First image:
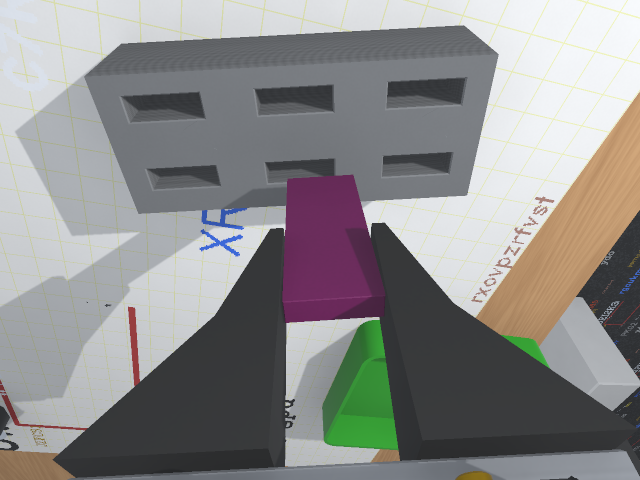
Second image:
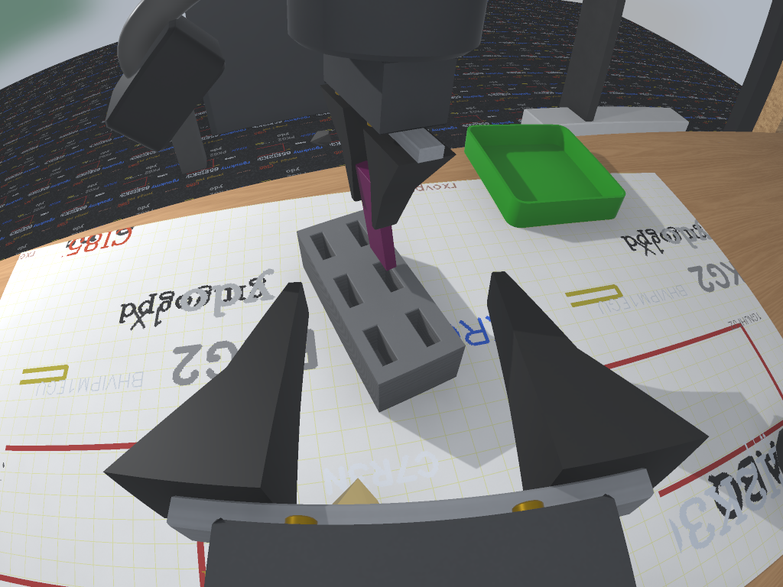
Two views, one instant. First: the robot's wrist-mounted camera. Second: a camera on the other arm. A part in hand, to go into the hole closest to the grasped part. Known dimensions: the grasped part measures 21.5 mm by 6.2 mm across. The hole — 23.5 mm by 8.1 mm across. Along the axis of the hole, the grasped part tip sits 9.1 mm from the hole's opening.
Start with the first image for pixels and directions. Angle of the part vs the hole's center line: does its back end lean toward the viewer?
yes
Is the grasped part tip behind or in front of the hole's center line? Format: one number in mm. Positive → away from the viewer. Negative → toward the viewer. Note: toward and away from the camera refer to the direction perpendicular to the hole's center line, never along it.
0
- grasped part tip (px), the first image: (320,184)
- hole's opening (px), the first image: (300,171)
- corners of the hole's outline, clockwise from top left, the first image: (265,163), (333,159), (334,180), (267,183)
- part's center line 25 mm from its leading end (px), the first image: (325,224)
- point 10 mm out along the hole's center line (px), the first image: (300,187)
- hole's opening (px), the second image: (388,275)
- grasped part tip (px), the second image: (383,256)
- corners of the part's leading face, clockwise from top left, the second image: (370,247), (379,243), (396,266), (386,271)
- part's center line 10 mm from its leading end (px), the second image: (381,244)
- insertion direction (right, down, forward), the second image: [-0.01, 0.64, 0.77]
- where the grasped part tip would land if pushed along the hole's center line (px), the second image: (383,267)
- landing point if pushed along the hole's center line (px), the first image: (319,170)
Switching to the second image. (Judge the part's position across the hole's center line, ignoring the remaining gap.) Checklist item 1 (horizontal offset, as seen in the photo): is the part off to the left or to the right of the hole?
Left
